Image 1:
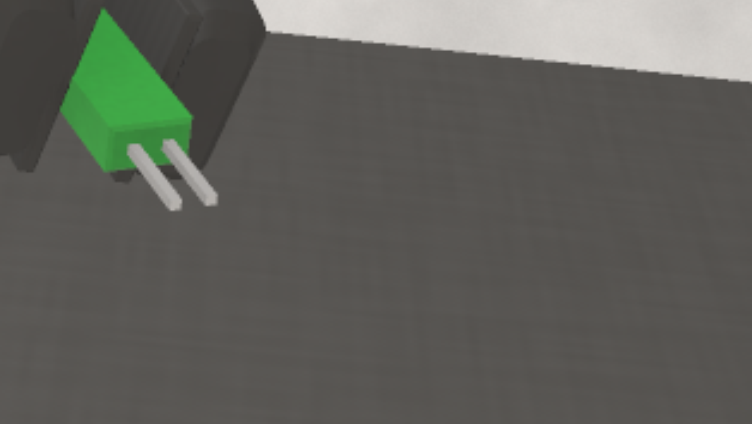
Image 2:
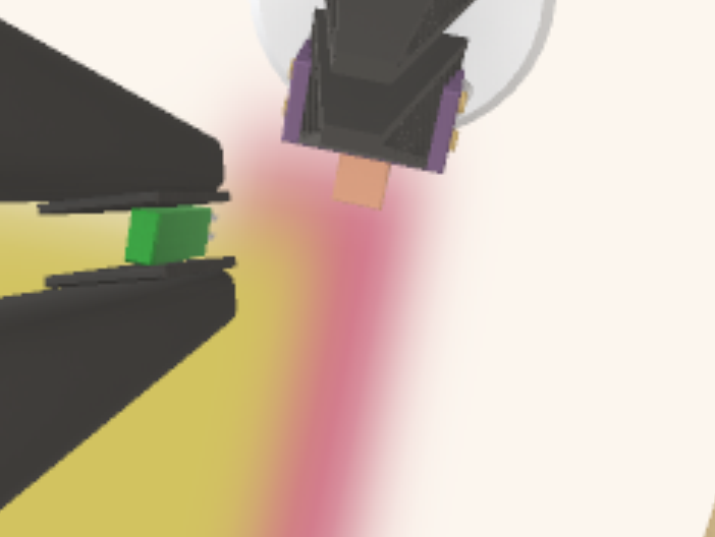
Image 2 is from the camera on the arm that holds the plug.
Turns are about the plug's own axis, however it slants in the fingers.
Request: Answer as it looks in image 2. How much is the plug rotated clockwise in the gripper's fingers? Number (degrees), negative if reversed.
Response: 15
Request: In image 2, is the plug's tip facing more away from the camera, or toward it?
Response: away
